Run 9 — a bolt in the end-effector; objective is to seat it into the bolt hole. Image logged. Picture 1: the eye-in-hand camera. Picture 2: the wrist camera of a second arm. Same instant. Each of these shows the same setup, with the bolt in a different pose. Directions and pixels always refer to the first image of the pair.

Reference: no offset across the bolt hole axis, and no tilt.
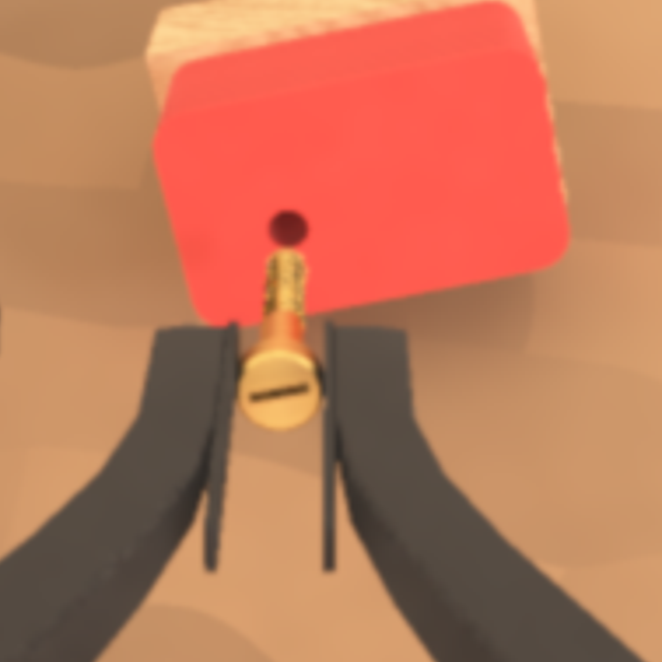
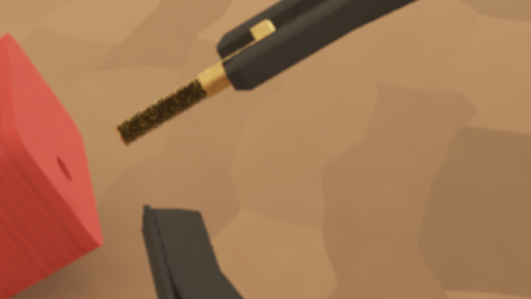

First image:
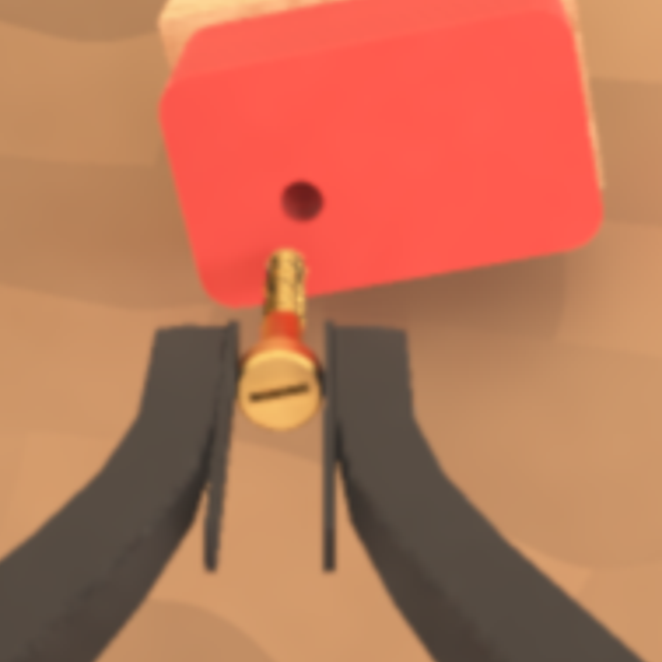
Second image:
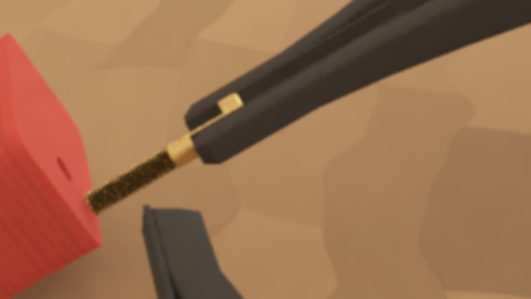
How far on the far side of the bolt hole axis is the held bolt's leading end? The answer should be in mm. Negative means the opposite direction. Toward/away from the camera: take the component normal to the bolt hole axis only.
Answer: 7
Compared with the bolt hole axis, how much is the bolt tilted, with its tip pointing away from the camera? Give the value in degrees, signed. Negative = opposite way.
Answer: -0.5

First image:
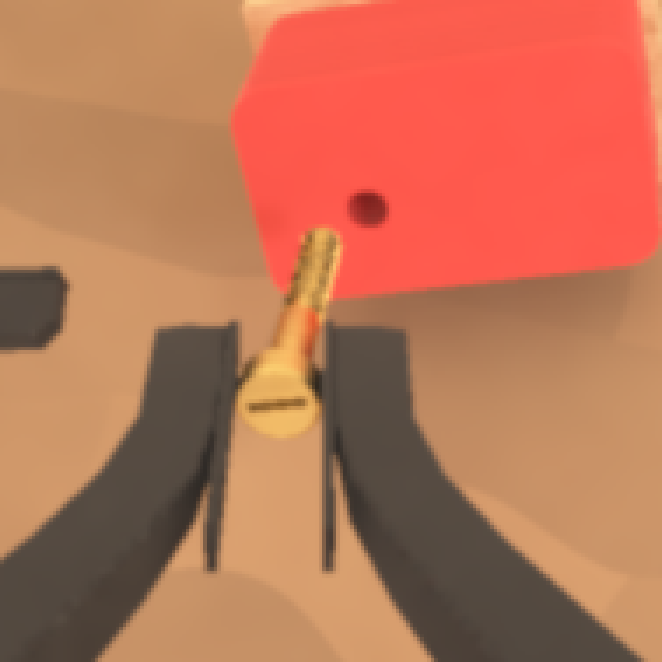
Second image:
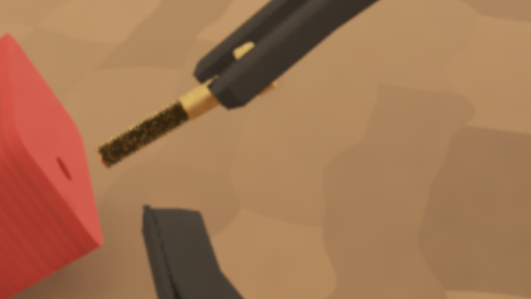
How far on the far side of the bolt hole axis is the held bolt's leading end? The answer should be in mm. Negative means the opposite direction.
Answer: 1
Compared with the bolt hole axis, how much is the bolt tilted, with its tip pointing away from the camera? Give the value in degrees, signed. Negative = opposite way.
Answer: -0.4

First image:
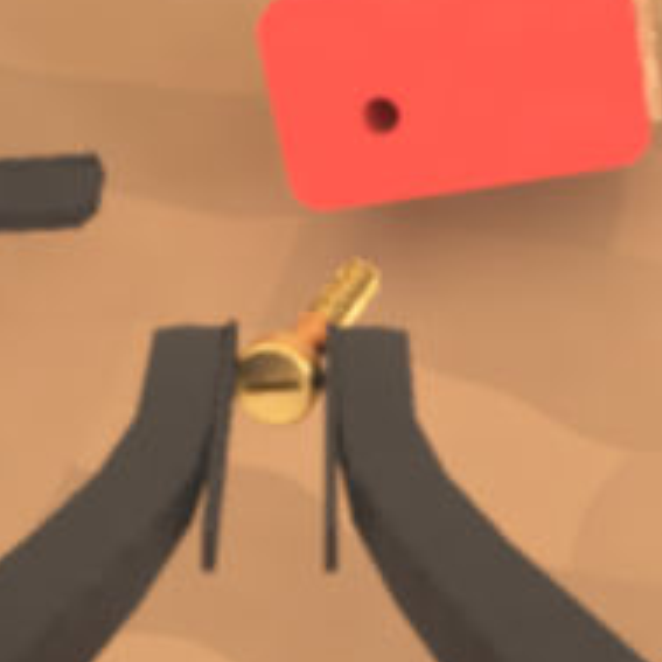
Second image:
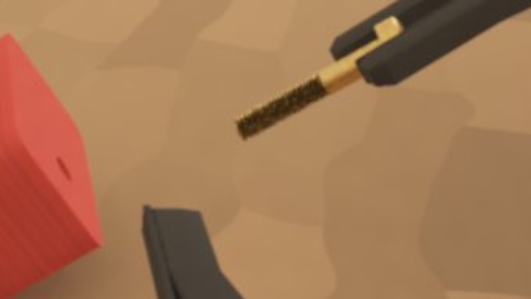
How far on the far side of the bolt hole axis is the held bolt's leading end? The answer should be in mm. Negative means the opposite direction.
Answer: 8

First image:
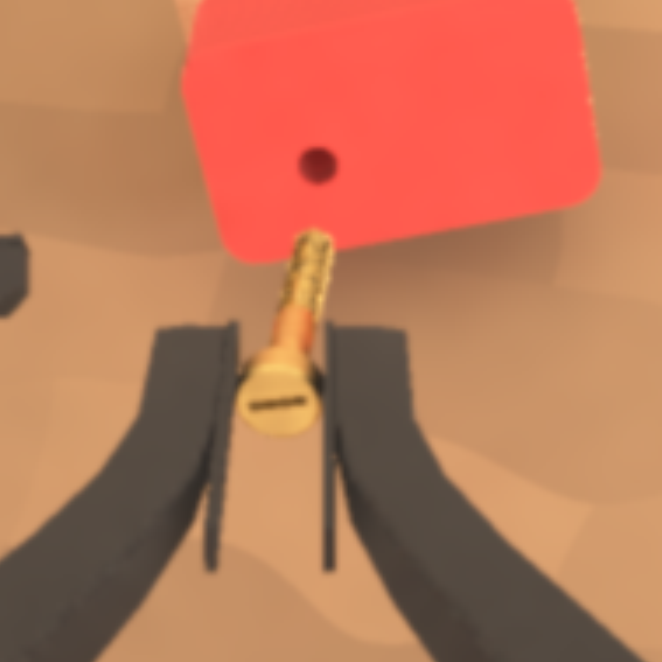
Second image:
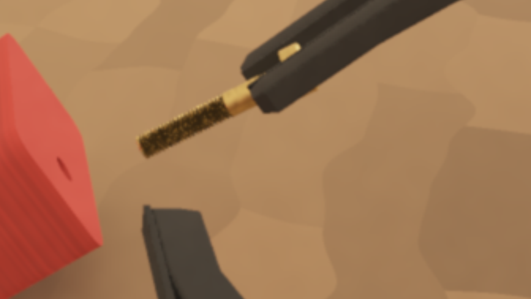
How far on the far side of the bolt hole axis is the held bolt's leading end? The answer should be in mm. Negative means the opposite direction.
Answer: 3
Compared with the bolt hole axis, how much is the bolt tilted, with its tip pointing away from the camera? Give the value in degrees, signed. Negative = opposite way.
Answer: -2.6

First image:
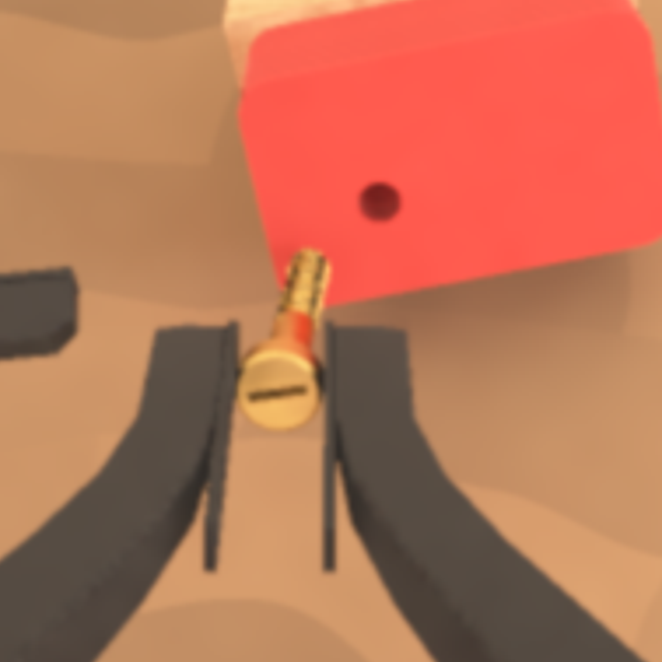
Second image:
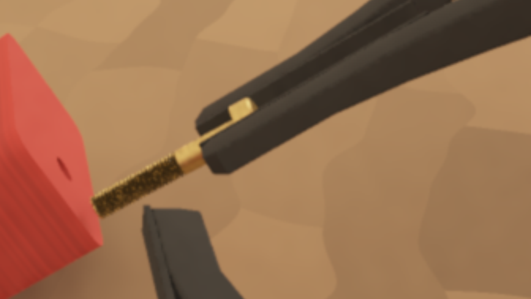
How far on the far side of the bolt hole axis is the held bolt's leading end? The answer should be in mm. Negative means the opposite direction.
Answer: 6
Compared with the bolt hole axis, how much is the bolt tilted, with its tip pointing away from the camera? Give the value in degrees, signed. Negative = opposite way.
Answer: -0.2
